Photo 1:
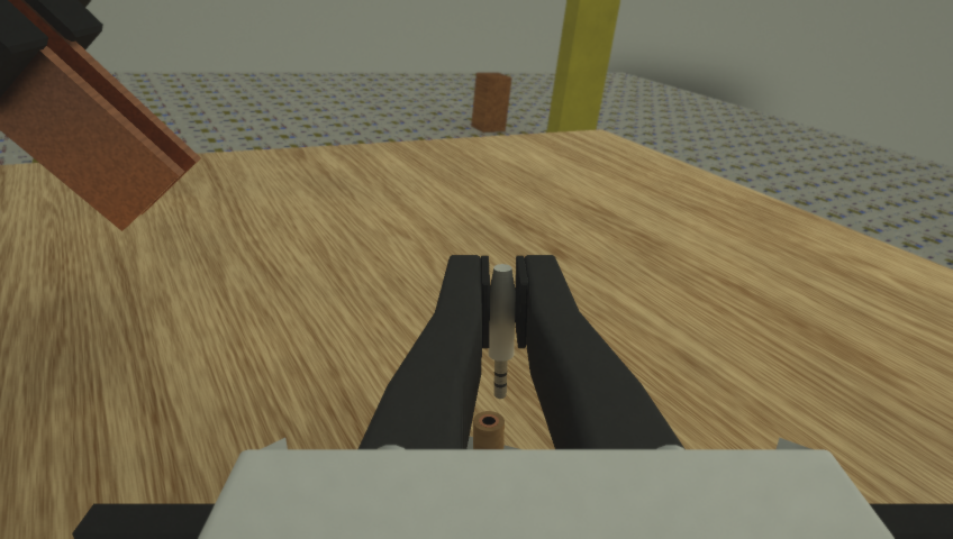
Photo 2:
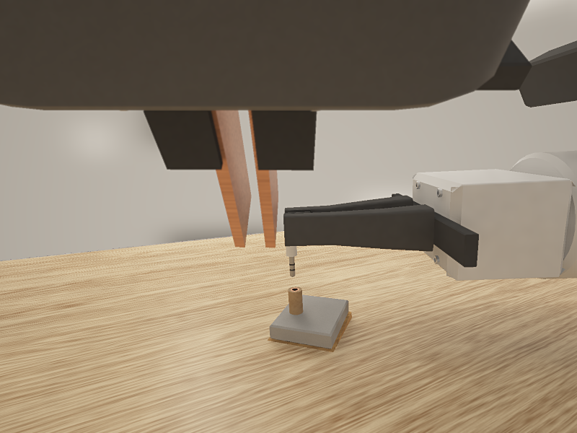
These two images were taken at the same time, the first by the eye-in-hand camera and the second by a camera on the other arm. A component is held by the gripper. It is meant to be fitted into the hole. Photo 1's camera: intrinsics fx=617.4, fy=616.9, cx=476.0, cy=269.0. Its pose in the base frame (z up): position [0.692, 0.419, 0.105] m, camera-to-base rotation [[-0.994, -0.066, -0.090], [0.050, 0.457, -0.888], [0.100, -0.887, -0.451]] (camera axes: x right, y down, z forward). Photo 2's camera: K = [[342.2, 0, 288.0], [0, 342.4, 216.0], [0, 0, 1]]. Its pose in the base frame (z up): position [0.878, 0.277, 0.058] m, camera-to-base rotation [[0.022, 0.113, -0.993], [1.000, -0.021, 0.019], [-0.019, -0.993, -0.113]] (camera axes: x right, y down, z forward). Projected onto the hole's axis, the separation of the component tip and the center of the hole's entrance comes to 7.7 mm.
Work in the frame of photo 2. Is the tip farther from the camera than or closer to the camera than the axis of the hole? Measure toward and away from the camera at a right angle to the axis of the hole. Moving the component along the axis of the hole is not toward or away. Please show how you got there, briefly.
Photo 2: tip at (292, 276), hole at (294, 289)
Photo 1: tip at (500, 396), hole at (488, 420)
Let g be the gap along the axis, d the offset away from photo 2's camera, and s the offset to the right in photo 2
s ≈ -0.9 mm
In photo 2 it looks 8.3 mm out along the axis: 0.91 g + 0.41 d = 8.3
In photo 1 it looks 3.0 mm across the axis (right is positive): 1.0 d + 0.06 s = 3.0
Solving: g = 7.7 mm, d = 3.1 mm
Answer: Farther
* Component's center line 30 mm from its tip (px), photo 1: (502, 301)
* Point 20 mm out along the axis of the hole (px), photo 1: (489, 361)
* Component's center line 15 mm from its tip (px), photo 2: (291, 253)
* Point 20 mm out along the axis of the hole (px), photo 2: (293, 259)
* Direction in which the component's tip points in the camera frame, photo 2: [0.05, 0.98, 0.21]
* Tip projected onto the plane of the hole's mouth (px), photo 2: (293, 287)
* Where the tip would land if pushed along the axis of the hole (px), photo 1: (499, 418)
